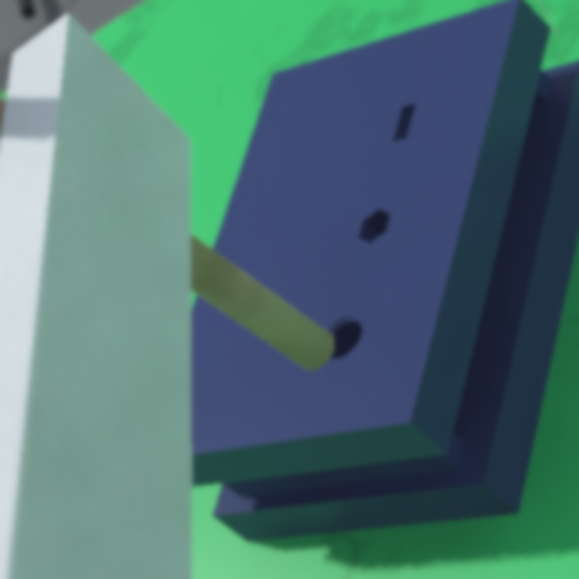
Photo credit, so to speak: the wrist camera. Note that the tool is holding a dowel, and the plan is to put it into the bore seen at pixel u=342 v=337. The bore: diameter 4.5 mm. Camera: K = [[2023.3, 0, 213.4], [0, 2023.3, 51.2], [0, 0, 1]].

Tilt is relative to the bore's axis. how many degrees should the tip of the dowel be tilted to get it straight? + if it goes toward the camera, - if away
+6.7°
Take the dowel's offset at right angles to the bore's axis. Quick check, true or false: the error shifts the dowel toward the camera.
True
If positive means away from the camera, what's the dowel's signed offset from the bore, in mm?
-11 mm
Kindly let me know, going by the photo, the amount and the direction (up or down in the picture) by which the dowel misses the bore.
Down, 3 mm
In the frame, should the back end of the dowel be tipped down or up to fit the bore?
up
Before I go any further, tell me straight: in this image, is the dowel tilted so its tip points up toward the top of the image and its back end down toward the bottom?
Yes
